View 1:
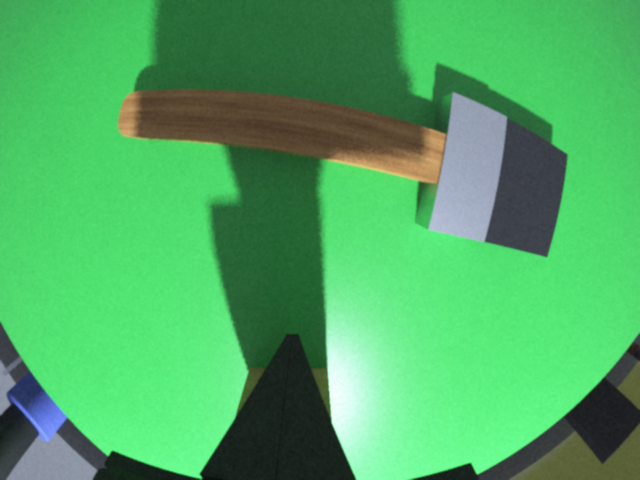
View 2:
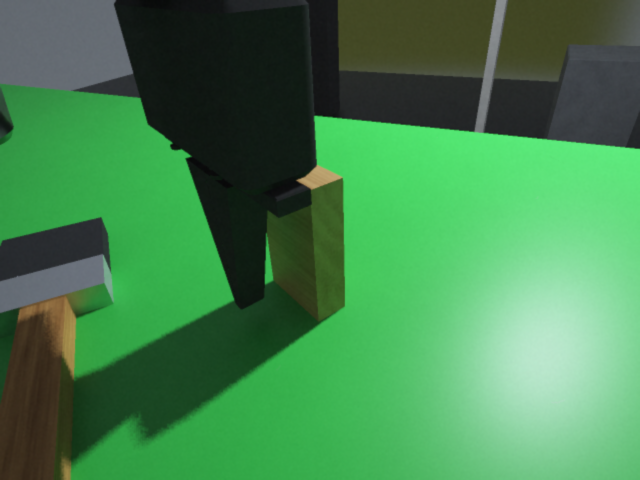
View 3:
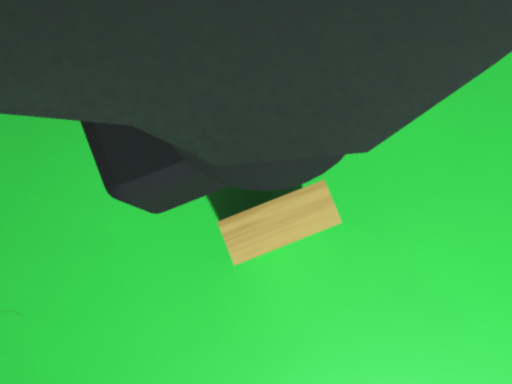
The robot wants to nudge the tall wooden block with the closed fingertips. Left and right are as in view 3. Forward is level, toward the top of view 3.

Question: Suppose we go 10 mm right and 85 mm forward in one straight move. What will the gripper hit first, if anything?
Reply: The paintbrush
